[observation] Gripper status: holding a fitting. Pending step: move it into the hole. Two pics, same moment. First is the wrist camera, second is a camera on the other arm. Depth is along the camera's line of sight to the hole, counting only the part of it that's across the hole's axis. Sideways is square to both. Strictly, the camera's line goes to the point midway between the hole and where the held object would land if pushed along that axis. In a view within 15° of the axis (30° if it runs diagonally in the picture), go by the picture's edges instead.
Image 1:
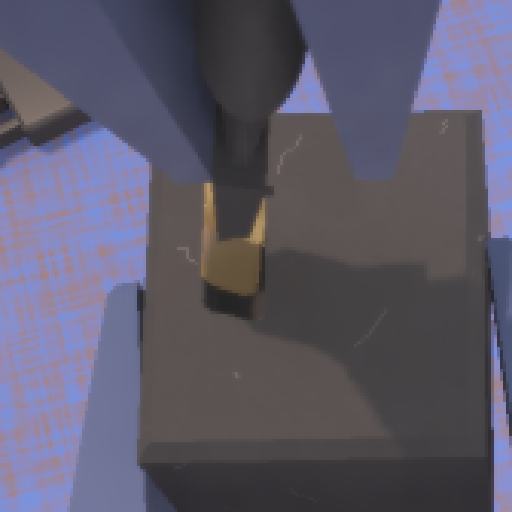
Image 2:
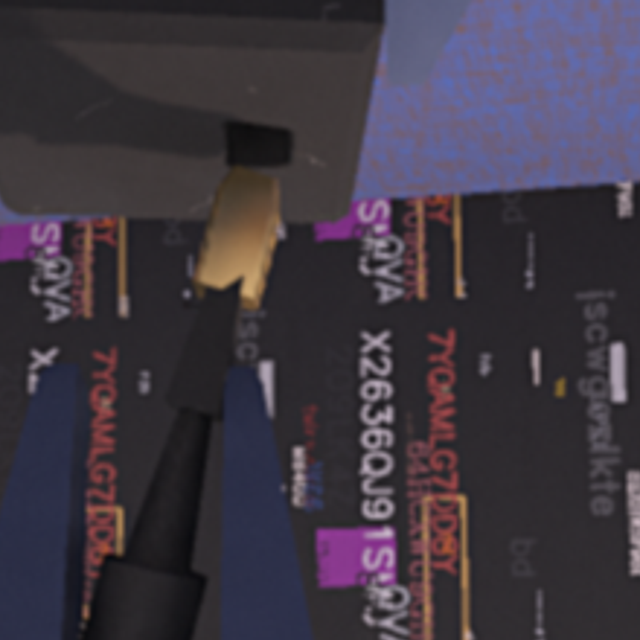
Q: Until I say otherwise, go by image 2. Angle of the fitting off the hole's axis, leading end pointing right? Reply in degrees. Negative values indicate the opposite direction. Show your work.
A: Leading end at [256, 180]
30 mm back along its center line: [151, 586]
If it were straight, that would be at [252, 595]
The difference has a component of 103.6 px left
At about 14.57 px/mm, that's 103.6 / 14.57 = 7.1 mm
Its rear end leans asin(7.1 / 30) = 14° that way, so its leading end points right
Answer: +14
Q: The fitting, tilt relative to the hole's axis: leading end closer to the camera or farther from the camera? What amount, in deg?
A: Closer, 10°
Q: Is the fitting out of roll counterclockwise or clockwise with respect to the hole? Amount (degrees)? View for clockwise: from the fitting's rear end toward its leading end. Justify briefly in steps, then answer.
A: Across its leading end, its midline runs from [234, 174] to [277, 186]
Matched to the hole, that would run from [234, 174] to [277, 186]
So it's rolled about 0°
Answer: 0°
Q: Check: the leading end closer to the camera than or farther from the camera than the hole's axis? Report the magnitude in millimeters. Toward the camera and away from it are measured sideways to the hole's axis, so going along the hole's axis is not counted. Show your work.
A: Image 2: leading end at [256, 180], hole at [257, 147]
Image 1: leading end at [229, 264], hole at [234, 273]
Let g be the gap along the axis, d the offset away from image 2's camera, and s the offset to the right in image 2
s ≈ -0.1 mm
In image 2 it looks 2.3 mm out along the axis: 0.91 g + 0.41 d = 2.3
In image 1 it looks 0.8 mm out along the axis: 0.46 g + 0.82 d + 0.35 s = 0.8
Solving: g = 2.8 mm, d = -0.5 mm
Answer: Closer, 0.5 mm
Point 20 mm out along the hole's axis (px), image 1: [180, 150]
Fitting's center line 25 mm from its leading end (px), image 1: [249, 48]
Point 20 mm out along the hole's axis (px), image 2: [255, 414]
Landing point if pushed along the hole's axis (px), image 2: [256, 144]
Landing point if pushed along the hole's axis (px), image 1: [236, 279]
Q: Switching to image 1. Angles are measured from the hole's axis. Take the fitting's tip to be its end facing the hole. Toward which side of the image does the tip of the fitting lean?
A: Left
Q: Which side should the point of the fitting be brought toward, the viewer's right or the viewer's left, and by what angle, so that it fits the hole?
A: The viewer's right, 16°
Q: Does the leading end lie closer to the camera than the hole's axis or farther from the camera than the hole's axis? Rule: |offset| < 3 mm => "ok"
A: ok
